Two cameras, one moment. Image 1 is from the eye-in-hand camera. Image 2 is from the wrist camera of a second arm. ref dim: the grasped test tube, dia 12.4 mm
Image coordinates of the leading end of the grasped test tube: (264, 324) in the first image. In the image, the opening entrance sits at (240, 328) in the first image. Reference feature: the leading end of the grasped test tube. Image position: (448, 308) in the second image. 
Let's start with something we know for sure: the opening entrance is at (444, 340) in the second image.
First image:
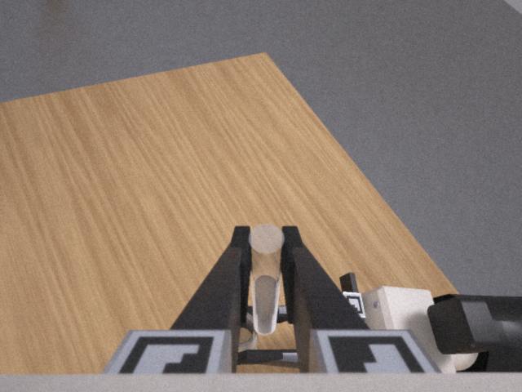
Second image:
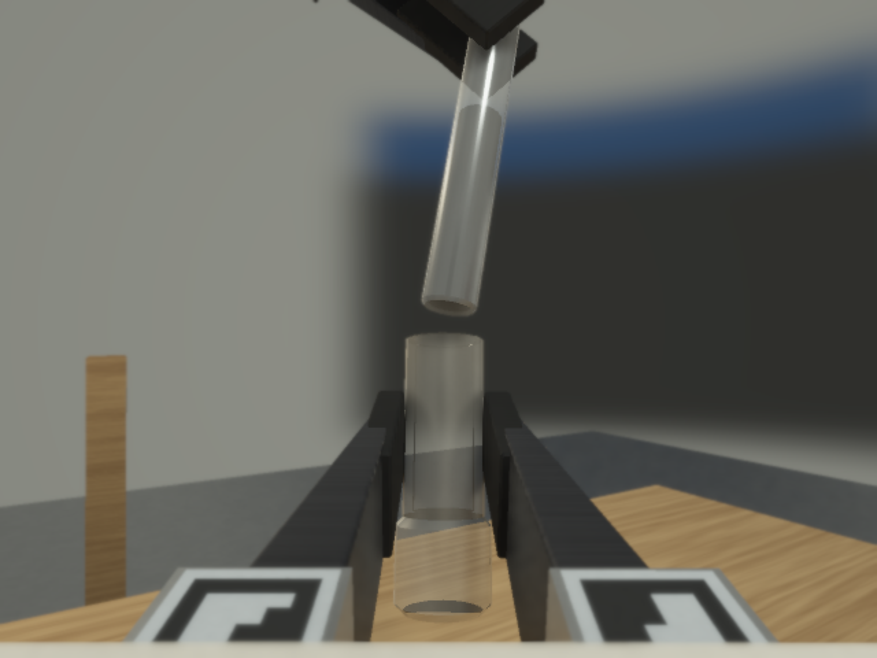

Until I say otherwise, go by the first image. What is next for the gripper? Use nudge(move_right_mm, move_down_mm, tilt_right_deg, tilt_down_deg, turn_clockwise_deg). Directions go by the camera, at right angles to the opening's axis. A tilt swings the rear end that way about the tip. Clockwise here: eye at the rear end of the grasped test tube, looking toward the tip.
nudge(-13.2, 1.5, 2, 9, 0)
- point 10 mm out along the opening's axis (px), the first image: (240, 325)
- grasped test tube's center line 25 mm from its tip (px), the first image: (265, 307)
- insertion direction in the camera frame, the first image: [-0.05, 0.53, 0.85]
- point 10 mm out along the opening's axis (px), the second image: (444, 300)
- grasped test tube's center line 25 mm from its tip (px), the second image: (465, 206)
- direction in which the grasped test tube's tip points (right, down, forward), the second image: [-0.16, 0.95, -0.25]
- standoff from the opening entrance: 0.0046 m
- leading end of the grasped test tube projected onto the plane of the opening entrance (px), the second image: (448, 328)
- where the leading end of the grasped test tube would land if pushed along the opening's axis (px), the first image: (264, 326)
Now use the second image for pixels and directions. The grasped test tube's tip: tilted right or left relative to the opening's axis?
left
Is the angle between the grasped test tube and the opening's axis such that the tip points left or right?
left
